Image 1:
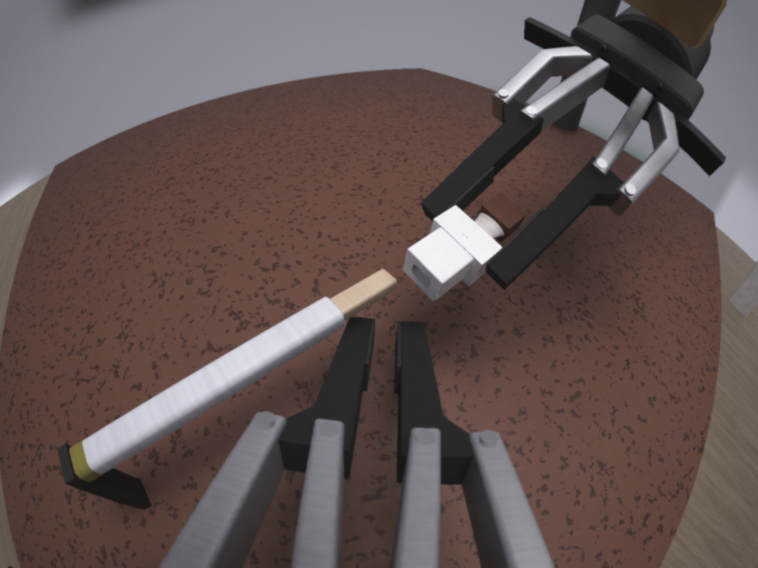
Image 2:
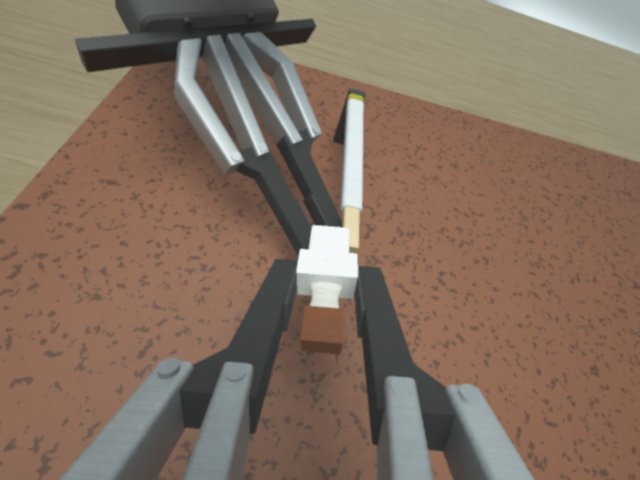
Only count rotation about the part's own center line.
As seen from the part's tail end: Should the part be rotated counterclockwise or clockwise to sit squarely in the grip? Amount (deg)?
0.0°

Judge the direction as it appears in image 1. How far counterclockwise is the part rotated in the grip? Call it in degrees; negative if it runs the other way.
0.0

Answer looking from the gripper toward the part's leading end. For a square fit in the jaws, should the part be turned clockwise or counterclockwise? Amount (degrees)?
0.0°
